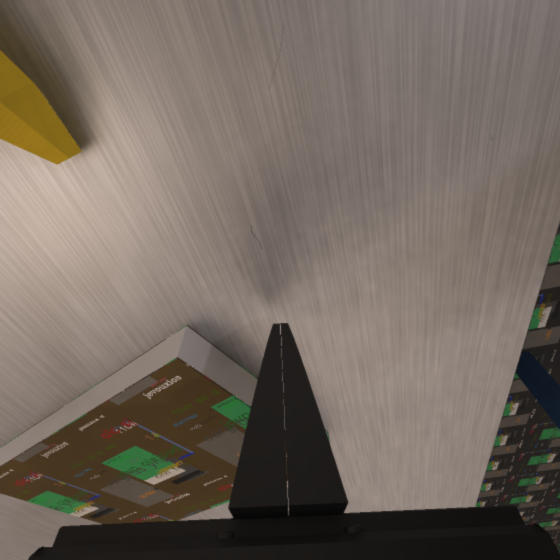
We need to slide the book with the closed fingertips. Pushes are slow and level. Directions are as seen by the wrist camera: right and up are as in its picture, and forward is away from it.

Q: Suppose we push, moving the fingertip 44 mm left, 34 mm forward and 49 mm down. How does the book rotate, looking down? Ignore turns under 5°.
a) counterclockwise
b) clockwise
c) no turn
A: c
